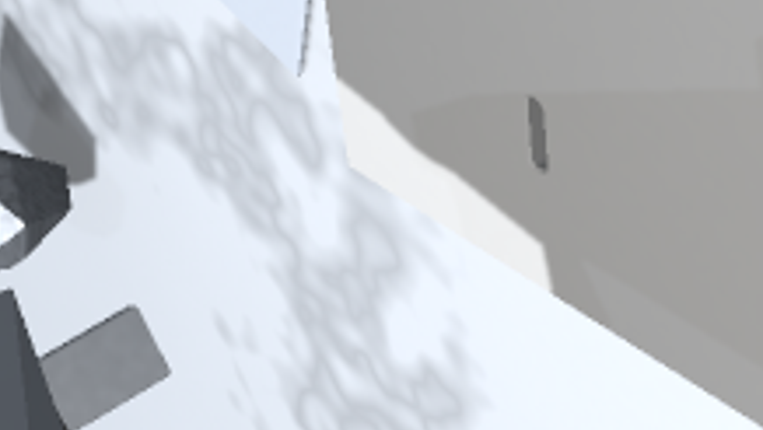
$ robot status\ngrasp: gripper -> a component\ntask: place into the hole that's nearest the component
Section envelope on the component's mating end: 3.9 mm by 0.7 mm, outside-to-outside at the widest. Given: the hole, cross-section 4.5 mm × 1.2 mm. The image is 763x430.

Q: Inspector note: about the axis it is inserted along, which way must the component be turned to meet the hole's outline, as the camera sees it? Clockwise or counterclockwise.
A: clockwise

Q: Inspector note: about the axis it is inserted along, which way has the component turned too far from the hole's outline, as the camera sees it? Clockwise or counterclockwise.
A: counterclockwise

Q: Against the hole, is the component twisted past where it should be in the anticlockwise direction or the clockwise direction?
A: anticlockwise

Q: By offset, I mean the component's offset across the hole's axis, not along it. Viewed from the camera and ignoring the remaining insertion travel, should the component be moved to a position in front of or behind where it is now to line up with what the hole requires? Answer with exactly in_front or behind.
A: behind

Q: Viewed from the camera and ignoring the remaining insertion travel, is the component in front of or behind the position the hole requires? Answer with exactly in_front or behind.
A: in_front

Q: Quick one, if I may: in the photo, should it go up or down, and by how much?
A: Down, 1 mm
